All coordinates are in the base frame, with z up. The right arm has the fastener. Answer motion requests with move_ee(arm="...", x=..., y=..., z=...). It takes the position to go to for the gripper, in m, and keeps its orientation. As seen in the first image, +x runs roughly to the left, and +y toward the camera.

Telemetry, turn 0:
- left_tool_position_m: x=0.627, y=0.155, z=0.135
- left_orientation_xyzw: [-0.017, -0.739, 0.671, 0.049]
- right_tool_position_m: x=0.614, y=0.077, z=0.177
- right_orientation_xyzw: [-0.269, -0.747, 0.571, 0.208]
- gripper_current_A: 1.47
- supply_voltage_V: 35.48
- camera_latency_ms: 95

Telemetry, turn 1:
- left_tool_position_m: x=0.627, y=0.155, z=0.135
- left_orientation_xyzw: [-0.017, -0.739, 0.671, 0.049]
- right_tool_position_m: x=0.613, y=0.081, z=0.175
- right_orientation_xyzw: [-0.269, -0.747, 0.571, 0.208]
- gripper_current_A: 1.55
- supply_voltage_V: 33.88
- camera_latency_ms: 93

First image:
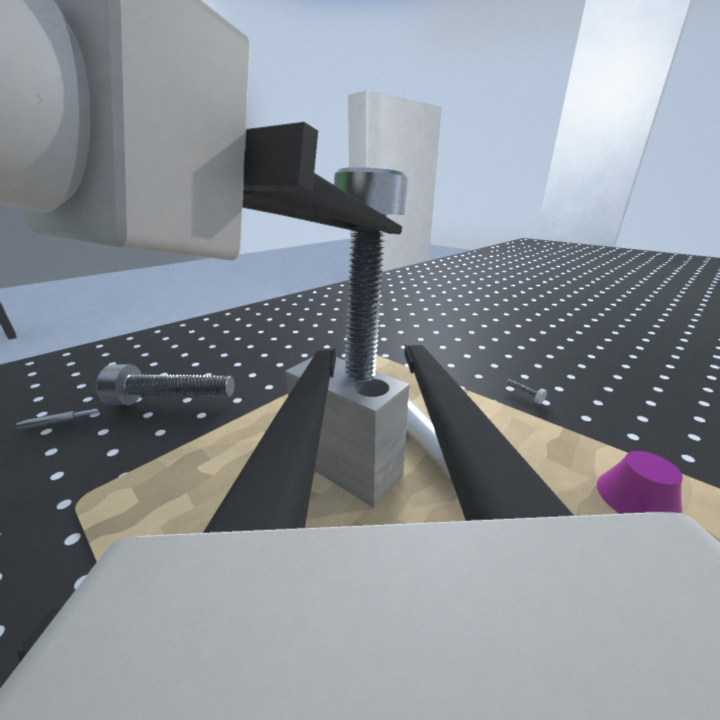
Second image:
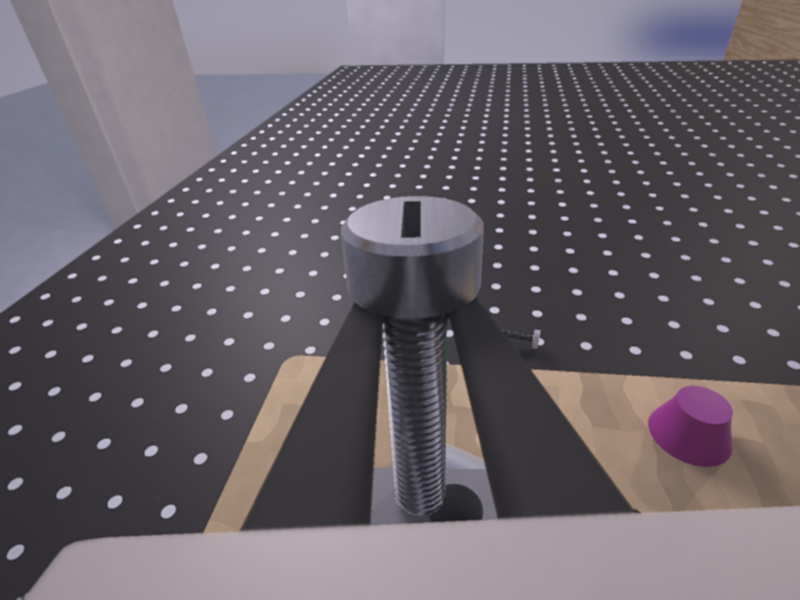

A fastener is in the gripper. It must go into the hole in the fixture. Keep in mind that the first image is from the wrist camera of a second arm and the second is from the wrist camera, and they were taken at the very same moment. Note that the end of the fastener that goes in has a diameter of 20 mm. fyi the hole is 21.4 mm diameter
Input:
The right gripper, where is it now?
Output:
x=0.613, y=0.081, z=0.175
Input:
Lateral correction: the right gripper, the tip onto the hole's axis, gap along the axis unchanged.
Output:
move_ee(arm="right", x=0.607, y=0.094, z=0.175)
